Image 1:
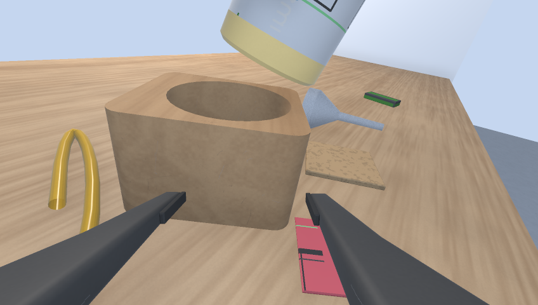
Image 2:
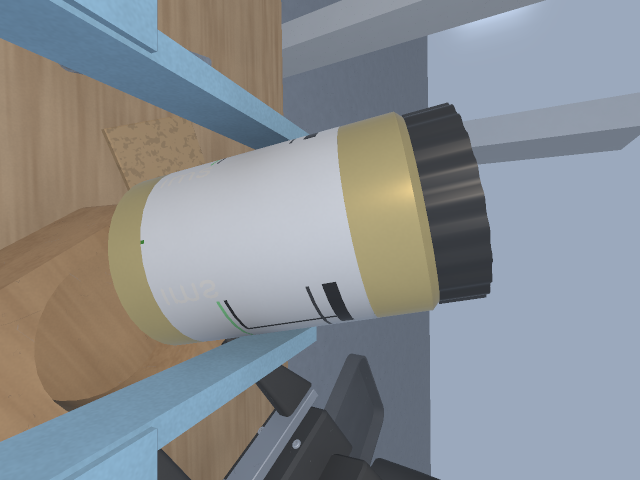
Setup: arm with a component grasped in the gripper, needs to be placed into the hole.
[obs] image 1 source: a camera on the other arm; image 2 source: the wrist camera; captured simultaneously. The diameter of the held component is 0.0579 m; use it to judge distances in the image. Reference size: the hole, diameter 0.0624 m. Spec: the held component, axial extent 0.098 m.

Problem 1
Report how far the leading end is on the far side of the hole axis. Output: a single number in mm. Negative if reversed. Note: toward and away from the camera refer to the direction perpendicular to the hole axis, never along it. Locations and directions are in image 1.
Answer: 19

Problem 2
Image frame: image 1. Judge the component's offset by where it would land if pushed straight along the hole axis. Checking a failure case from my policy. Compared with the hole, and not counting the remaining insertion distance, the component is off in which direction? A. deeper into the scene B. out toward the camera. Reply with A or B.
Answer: A

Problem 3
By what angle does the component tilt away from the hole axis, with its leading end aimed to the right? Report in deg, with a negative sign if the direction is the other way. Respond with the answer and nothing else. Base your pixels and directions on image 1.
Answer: -20
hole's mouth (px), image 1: (231, 97)
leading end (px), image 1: (268, 60)
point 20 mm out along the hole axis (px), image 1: (234, 56)
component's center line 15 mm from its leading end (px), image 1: (281, 33)
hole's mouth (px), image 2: (136, 327)
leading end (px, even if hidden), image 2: (173, 261)
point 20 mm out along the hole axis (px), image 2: (170, 335)
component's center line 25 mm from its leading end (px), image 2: (236, 248)
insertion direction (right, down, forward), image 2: [-0.86, 0.00, 0.51]
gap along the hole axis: 18 mm
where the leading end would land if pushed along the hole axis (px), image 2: (143, 259)
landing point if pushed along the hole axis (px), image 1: (263, 91)

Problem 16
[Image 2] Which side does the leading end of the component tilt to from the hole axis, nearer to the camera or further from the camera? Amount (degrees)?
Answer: nearer, 13 deg
